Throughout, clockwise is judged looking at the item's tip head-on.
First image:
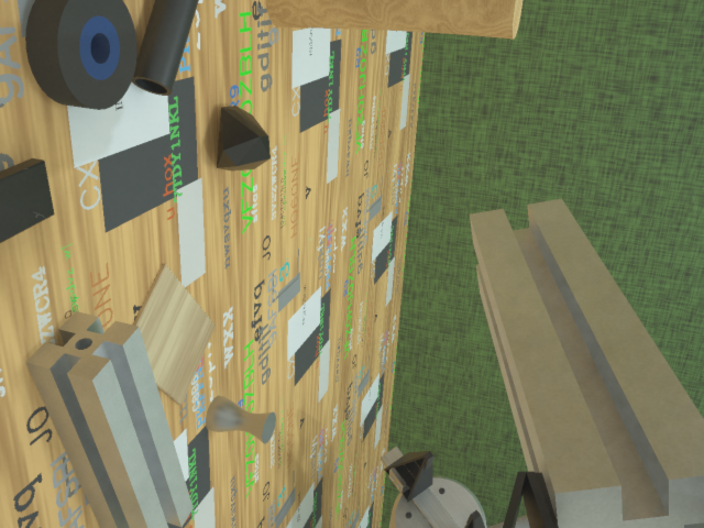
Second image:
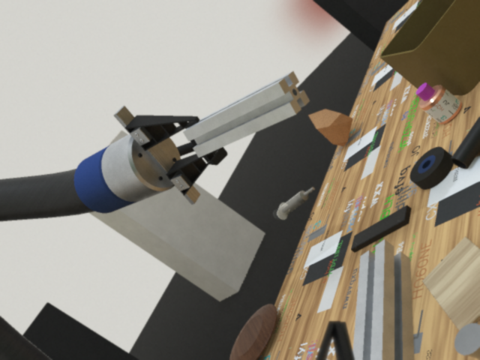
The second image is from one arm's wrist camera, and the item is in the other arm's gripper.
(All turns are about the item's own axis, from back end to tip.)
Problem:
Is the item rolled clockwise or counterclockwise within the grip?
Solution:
Clockwise
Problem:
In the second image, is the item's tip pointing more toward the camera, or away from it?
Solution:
Toward
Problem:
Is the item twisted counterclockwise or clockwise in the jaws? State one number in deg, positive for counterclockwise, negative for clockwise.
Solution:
-11
